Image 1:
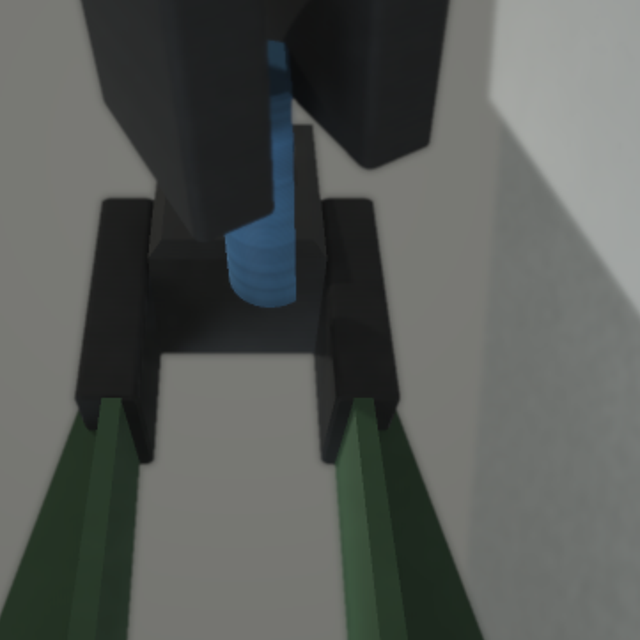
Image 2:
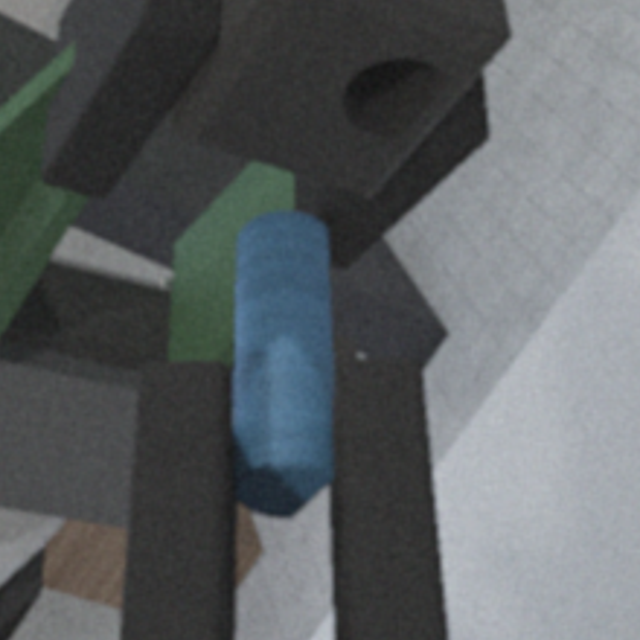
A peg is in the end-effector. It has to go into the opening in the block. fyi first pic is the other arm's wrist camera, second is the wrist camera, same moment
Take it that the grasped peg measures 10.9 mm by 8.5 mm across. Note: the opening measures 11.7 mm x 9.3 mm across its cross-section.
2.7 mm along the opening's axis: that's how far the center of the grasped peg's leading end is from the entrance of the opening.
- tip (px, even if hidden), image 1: (270, 275)
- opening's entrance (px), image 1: (273, 163)
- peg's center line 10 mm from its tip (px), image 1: (268, 223)
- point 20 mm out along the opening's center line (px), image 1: (278, 61)
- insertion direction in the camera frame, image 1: [0.00, 0.71, 0.71]
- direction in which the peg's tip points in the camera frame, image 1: [0.06, 0.74, 0.67]
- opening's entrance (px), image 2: (397, 99)
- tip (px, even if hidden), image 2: (284, 240)
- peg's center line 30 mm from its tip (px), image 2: (287, 464)
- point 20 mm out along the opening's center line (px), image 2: (416, 254)
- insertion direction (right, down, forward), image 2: [-0.06, -0.83, 0.56]
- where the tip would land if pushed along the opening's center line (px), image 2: (283, 222)
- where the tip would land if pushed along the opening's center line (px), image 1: (270, 287)
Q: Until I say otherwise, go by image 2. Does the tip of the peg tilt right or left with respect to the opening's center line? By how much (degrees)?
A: right, 1 deg
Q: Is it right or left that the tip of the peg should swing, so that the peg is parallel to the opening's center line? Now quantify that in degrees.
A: left, 1 deg
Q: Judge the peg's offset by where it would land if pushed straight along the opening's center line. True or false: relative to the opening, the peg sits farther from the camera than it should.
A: True
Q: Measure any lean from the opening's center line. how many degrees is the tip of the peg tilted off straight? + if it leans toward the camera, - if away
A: -5°
